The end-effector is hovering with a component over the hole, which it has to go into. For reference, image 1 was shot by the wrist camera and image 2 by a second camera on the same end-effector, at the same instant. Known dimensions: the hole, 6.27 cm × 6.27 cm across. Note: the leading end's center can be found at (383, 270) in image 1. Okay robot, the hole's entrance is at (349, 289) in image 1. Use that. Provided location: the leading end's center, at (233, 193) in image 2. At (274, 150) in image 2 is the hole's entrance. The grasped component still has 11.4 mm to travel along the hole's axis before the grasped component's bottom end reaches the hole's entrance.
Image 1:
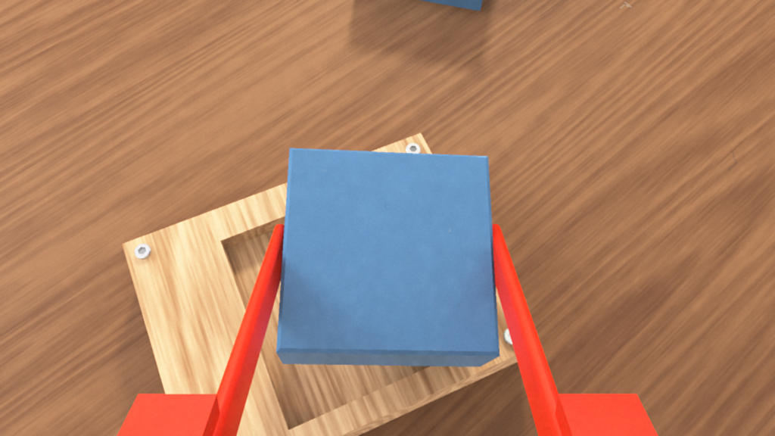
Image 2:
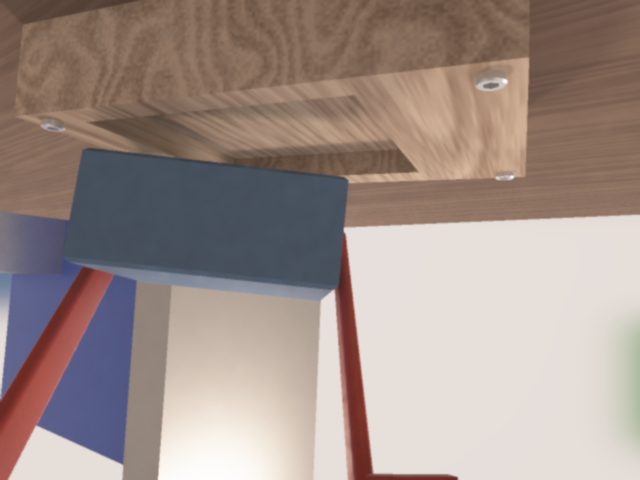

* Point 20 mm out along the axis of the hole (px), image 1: (346, 267)
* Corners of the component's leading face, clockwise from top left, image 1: (297, 184), (468, 190), (475, 363), (286, 361)
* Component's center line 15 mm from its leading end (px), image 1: (387, 256)
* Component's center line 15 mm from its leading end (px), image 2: (225, 250)
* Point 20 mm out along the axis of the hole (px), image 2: (270, 227)
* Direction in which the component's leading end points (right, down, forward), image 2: [0.10, -0.98, 0.16]
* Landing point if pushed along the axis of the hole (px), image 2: (235, 150)
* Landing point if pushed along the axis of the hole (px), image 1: (382, 283)

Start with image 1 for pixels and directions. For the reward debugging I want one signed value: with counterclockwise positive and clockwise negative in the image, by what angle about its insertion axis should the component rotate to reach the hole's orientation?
23.9°

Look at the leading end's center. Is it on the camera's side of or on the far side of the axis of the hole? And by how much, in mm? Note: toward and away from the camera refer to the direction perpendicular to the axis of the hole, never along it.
1.6 mm to the far side

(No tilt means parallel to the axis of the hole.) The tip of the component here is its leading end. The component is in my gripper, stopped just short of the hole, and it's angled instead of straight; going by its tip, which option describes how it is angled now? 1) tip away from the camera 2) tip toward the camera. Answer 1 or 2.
1

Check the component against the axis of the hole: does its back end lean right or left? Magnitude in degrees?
3.5° right

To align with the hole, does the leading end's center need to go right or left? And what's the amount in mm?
10.4 mm left

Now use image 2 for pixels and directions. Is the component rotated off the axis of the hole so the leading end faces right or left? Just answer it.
Right

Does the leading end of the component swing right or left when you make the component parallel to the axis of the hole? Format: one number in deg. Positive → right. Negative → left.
-4.0

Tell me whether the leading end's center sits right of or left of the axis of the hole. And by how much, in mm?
10.1 mm left

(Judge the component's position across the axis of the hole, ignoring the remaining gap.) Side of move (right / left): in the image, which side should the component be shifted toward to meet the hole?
Right
